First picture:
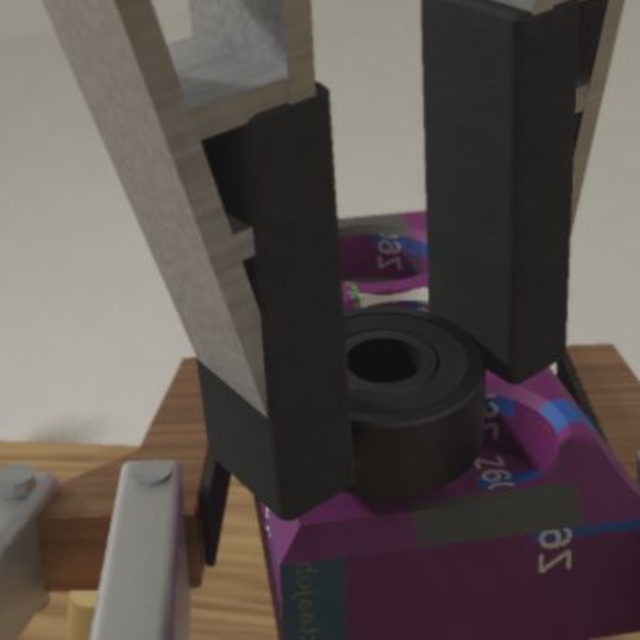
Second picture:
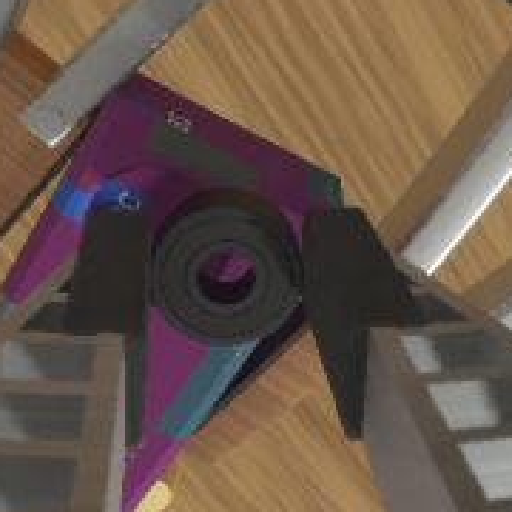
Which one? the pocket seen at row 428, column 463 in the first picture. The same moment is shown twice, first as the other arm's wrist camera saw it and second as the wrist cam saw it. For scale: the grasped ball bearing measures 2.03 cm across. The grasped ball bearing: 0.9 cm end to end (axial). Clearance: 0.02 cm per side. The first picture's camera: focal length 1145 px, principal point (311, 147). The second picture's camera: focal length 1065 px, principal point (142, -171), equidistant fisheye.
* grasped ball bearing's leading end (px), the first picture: (384, 429)
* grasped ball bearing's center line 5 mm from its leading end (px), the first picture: (384, 390)
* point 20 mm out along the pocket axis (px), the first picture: (462, 258)
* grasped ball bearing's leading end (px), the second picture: (225, 256)
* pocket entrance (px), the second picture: (152, 237)
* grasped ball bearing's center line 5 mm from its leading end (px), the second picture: (225, 268)
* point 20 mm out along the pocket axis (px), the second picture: (132, 304)
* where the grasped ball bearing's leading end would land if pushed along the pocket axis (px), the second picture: (226, 244)
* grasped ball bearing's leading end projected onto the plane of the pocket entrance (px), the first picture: (385, 461)
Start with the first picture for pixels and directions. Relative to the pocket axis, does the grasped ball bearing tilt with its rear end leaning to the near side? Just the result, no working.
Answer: yes
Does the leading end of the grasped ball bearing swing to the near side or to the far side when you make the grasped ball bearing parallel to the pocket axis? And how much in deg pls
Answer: 8° to the near side
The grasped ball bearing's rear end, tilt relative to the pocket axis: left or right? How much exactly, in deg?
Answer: 1° right
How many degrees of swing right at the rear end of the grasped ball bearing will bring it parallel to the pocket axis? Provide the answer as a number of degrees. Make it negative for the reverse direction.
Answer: -1
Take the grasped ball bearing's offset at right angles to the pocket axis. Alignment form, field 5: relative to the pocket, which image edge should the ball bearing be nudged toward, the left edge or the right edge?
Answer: Right edge
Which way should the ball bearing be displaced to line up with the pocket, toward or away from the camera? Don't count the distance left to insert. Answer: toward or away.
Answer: away
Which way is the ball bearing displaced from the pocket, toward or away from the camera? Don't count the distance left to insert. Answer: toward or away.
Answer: toward
